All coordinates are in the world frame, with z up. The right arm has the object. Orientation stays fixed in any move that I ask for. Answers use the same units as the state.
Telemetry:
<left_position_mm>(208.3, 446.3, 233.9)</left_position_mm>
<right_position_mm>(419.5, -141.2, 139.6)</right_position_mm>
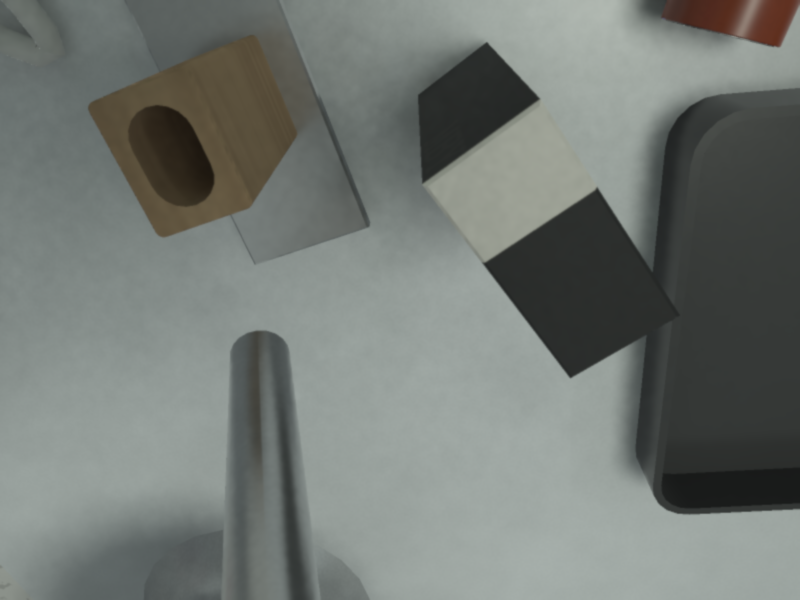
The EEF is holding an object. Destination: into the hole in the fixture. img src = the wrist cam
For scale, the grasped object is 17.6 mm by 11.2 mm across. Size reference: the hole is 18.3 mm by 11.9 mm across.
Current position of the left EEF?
(208.3, 446.3, 233.9)
